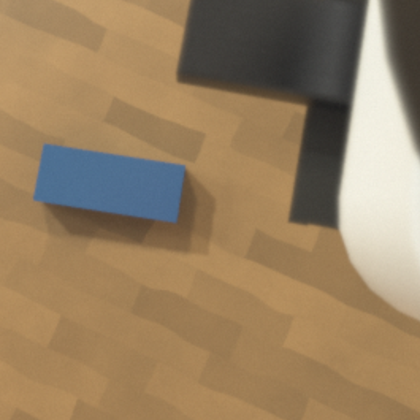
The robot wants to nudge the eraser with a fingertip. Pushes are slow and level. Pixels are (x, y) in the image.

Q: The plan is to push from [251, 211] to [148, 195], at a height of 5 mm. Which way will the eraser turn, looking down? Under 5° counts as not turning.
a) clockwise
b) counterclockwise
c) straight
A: c
